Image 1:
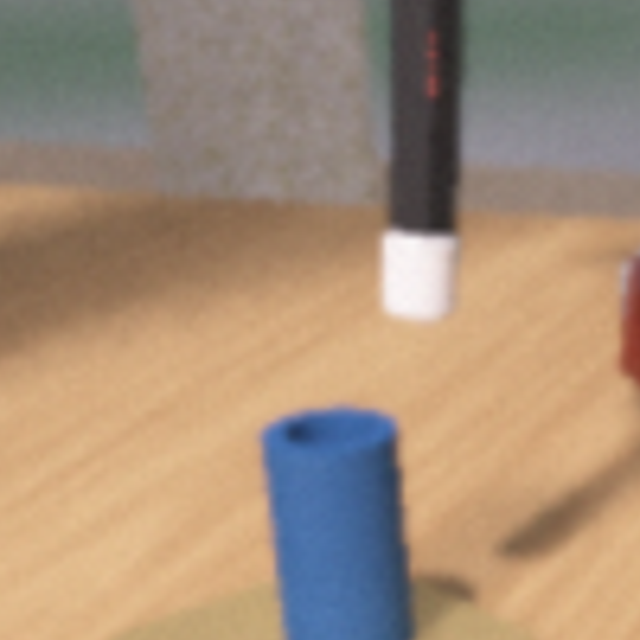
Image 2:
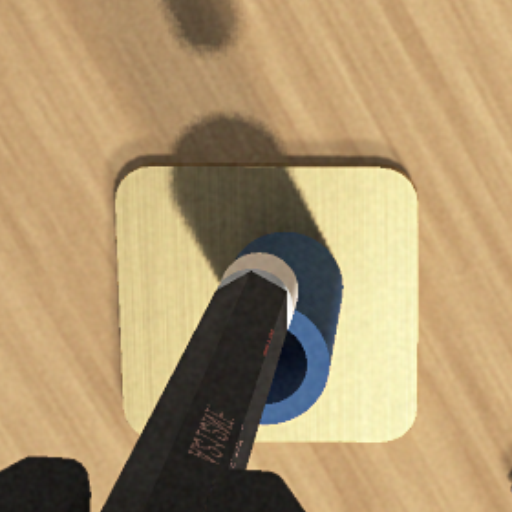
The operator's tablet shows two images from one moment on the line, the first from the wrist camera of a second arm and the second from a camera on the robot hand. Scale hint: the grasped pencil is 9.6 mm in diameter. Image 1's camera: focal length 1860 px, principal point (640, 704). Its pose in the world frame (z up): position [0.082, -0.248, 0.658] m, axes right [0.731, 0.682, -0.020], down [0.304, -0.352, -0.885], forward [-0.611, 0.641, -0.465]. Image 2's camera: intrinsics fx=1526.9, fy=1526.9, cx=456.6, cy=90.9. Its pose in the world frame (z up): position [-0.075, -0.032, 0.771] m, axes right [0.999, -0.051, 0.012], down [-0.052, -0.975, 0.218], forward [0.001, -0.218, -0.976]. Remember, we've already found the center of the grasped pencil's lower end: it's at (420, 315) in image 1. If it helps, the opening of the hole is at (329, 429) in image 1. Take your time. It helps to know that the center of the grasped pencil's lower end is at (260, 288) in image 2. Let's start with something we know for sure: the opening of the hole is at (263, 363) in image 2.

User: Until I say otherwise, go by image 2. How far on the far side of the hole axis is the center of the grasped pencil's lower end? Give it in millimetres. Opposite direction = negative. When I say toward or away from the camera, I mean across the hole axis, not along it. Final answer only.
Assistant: -14.6
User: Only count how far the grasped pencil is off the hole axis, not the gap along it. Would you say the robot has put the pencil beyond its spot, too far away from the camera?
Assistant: No
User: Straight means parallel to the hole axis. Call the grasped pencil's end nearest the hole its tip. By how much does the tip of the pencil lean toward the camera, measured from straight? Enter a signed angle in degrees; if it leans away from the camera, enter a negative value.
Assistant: -6°
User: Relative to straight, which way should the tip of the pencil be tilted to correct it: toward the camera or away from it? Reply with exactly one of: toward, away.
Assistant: toward
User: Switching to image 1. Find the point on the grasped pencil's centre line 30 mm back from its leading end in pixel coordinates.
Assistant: (426, 72)
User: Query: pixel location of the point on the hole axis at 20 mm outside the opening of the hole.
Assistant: (313, 275)
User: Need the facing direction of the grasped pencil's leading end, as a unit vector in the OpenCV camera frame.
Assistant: [-0.07, 0.91, 0.41]
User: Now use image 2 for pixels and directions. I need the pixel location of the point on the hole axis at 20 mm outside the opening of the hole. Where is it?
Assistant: (245, 428)
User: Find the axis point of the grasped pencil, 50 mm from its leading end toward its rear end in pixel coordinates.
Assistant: (207, 419)
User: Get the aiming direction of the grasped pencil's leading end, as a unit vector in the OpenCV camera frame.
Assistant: [-0.03, -0.11, 0.99]
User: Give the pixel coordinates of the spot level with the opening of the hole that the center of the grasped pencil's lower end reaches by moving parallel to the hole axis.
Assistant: (270, 257)
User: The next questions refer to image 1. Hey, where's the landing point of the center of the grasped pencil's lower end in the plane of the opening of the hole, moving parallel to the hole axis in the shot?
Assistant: (427, 404)
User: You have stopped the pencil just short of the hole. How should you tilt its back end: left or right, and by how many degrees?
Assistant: Left, 6°
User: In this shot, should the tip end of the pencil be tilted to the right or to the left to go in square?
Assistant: It should be tilted to the right.
